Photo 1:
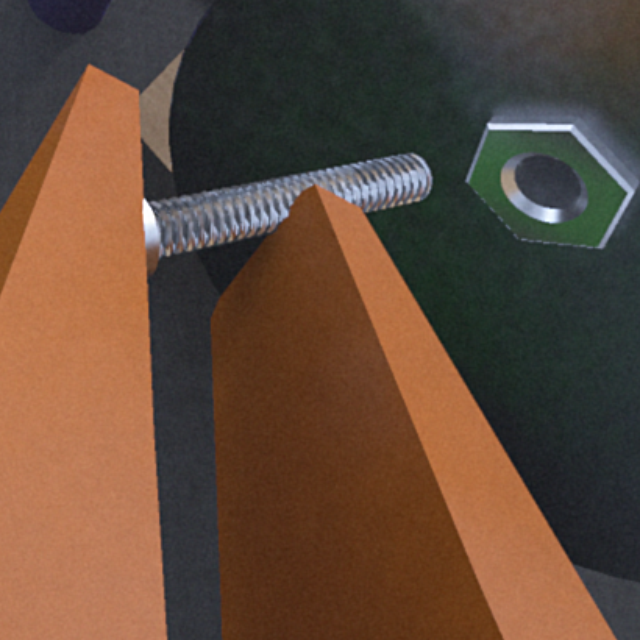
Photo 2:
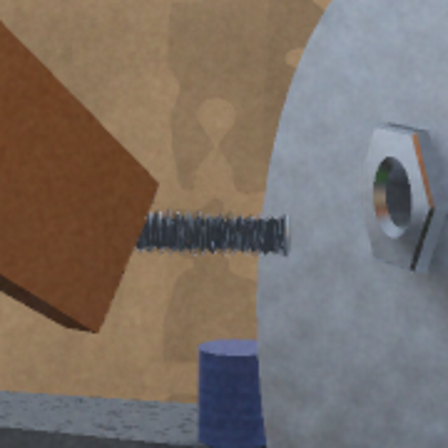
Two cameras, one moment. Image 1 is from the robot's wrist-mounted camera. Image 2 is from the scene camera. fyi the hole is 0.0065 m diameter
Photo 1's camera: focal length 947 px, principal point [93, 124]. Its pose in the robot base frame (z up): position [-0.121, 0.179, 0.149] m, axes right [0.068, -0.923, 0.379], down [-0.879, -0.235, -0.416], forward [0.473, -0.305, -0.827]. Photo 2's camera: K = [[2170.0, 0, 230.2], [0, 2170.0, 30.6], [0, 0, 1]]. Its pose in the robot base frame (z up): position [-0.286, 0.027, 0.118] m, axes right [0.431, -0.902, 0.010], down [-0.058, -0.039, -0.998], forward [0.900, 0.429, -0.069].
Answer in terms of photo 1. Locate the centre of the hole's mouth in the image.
[543, 187]

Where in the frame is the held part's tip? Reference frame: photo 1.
[413, 176]

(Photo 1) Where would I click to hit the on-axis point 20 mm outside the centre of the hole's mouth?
[455, 313]

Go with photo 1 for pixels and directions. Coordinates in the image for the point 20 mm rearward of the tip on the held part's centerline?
[257, 209]

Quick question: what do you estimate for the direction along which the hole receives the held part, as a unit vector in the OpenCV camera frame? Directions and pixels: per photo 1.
[0.65, -0.52, 0.56]

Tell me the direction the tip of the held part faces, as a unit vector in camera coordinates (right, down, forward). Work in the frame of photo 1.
[0.87, -0.12, 0.48]

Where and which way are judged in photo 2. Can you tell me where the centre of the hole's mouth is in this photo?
[392, 197]

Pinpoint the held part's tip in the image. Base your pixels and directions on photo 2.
[289, 235]

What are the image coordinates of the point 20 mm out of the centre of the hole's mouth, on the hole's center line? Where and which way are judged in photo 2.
[213, 207]

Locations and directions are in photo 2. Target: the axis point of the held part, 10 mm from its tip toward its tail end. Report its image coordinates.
[195, 233]

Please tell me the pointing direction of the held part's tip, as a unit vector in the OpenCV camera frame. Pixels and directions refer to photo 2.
[1.00, 0.03, -0.04]

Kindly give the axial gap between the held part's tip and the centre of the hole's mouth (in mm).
7.2 mm

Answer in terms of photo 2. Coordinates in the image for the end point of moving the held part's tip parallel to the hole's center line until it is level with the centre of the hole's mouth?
[350, 232]

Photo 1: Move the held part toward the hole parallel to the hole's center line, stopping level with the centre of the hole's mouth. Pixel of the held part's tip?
[445, 139]

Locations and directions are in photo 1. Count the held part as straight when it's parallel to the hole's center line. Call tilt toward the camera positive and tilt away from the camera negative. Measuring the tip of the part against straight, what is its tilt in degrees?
-10°

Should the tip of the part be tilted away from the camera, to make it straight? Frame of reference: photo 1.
No

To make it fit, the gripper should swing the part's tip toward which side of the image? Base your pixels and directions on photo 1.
Left

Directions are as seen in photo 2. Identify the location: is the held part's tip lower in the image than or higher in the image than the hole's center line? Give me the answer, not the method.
Lower

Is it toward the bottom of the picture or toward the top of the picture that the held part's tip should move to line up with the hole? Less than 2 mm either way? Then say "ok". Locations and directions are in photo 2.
Up

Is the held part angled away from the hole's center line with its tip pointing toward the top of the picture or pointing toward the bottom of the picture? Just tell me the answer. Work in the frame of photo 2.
Down

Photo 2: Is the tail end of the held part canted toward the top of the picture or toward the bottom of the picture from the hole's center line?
Up
